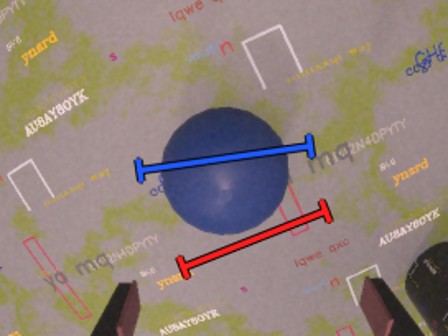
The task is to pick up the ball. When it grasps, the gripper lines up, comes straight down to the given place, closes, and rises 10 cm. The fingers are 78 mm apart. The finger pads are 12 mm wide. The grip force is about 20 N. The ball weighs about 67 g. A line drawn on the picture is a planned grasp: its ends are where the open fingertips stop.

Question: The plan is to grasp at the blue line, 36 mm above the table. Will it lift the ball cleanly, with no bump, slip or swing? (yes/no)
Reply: yes
